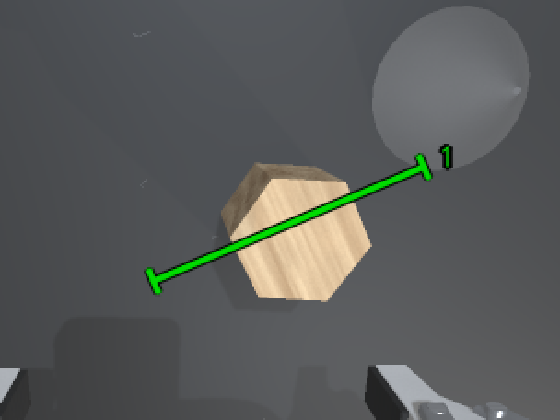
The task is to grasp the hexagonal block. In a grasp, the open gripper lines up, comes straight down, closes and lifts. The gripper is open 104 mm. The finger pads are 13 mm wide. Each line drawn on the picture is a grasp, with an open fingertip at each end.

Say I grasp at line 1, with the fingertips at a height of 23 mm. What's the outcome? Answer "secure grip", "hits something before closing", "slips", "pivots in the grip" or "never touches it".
secure grip
